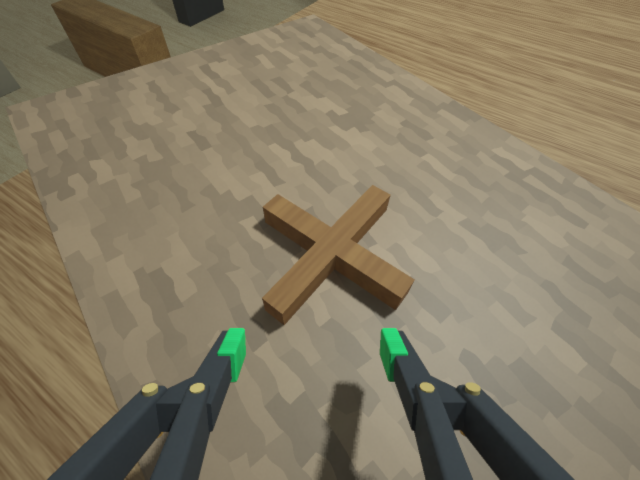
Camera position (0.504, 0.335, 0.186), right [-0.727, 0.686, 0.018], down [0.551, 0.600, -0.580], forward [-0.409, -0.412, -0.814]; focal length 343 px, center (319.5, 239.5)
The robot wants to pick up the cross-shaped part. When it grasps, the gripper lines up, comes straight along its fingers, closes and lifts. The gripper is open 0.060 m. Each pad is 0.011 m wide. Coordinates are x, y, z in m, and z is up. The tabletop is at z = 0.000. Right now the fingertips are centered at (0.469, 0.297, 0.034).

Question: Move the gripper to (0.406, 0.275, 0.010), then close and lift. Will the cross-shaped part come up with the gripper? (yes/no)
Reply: no
